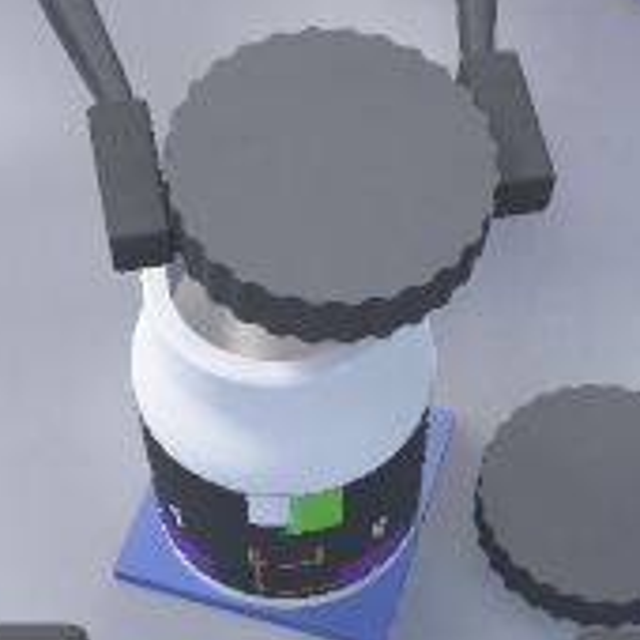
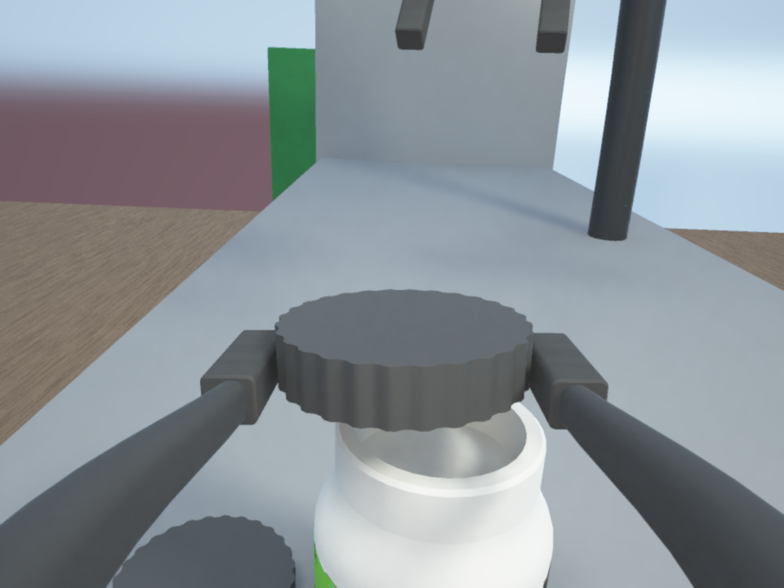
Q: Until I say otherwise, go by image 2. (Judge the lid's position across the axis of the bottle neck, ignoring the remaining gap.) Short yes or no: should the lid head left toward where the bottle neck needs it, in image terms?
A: No
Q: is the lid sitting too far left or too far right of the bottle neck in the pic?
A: too far left
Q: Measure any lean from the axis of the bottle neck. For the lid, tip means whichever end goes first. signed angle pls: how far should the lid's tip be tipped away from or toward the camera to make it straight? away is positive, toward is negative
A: +5.4°
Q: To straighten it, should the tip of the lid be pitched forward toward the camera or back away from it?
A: The tip should be pitched back away from the camera.
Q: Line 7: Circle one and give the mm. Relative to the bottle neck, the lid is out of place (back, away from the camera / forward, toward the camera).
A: Forward, toward the camera, 1.7 mm
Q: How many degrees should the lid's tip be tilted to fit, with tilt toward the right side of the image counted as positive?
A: -2.4°
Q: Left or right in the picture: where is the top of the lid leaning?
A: Left
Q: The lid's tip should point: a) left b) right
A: a
